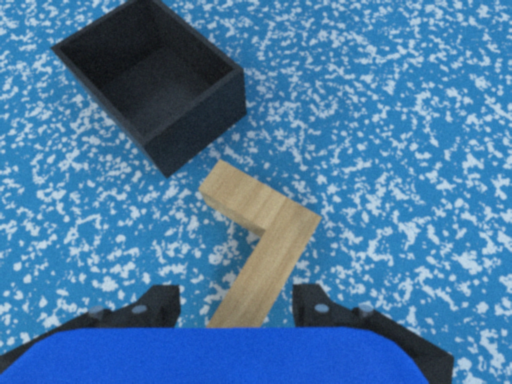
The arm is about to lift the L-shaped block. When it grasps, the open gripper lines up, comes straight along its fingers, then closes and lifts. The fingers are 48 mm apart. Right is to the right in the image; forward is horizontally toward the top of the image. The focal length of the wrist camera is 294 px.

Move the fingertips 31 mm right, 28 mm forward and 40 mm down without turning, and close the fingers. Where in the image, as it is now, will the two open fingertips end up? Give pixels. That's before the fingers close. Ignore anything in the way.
(253, 249) and (334, 248)

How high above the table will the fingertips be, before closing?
10 mm

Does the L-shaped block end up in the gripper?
No

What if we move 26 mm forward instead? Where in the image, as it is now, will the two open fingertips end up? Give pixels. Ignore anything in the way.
(184, 239) and (288, 238)

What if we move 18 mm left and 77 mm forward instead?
(159, 142) and (251, 141)

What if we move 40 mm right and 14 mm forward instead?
(273, 265) and (381, 264)
